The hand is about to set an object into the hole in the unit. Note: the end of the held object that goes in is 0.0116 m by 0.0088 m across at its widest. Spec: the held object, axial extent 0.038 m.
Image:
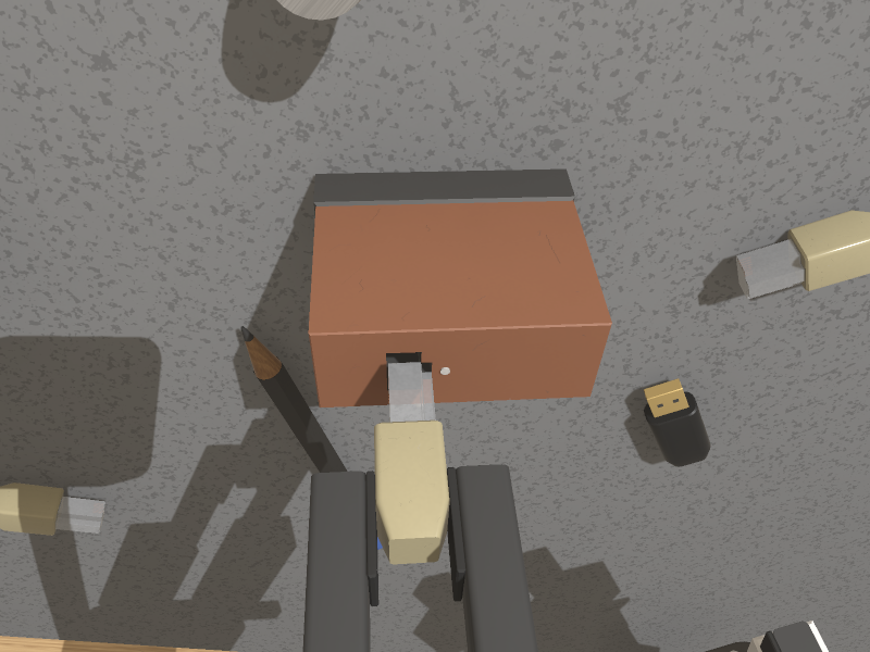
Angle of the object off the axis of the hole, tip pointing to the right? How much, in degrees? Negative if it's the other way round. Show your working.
Tip at (404, 379)
30 mm back along its center line: (412, 511)
If it were straight, that would be at (411, 511)
The difference has a component of 0.2 px to the right
At about 5.59 px/mm, that's 0.2 / 5.59 = 0.0 mm
Its back end leans asin(0.0 / 30) = 0° that way
Answer: 0

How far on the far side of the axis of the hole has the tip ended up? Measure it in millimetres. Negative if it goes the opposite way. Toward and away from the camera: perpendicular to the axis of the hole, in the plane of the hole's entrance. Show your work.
Tip at (404, 379), hole at (404, 371)
Gap along the axis ≈ 2.3 mm
Pushed straight in, it lands at (404, 371)
Its miss has a component of 0.5 px nearer to the camera
Scale that way ≈ 3.03 px/mm
Offset = 0.5 / 3.03 = 0.2 mm
Answer: -0.2

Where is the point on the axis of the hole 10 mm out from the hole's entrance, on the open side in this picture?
(406, 410)

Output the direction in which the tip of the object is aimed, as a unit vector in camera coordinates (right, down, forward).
[-0.07, -0.74, 0.67]

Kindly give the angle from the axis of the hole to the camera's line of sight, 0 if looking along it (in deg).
51
